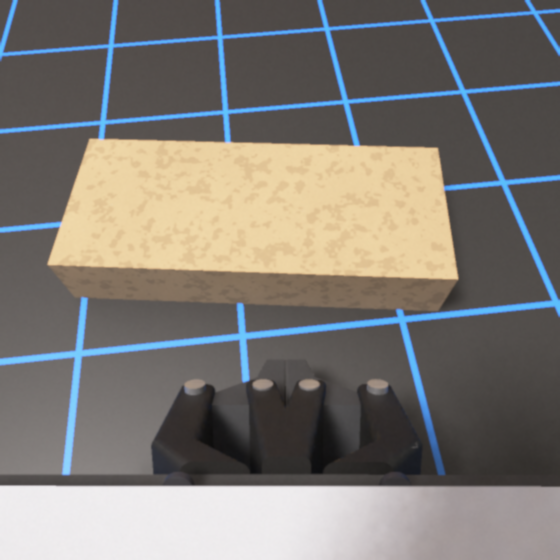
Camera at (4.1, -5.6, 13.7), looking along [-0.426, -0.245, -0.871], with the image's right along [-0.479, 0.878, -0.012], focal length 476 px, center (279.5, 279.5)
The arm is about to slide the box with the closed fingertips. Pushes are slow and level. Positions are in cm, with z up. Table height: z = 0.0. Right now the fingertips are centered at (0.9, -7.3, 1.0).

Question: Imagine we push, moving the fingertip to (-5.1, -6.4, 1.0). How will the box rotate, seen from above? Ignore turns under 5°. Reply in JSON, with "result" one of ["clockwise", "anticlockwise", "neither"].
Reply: {"result": "anticlockwise"}

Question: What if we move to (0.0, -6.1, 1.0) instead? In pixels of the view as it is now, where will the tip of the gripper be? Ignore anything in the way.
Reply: (339, 386)
